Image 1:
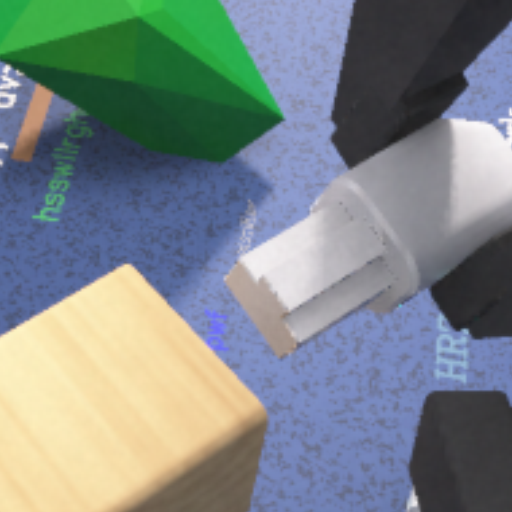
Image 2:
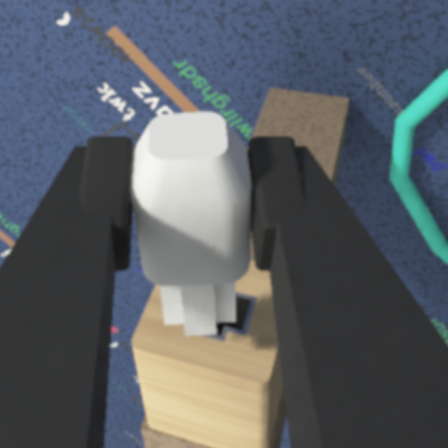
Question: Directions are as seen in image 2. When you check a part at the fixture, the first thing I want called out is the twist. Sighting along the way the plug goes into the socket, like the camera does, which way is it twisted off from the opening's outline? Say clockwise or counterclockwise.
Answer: counterclockwise
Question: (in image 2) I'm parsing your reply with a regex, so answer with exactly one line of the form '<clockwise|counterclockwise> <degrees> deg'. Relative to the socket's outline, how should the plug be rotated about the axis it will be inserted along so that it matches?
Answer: clockwise 19 deg
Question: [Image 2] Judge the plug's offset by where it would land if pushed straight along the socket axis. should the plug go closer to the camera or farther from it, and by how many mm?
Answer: farther from the camera, 6.8 mm
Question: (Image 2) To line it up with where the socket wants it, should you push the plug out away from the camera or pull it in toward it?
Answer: Push out
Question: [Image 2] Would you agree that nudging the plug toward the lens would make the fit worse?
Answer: Yes
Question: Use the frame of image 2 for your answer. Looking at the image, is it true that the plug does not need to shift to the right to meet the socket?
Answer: No
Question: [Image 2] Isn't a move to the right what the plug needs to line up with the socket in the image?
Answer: Yes
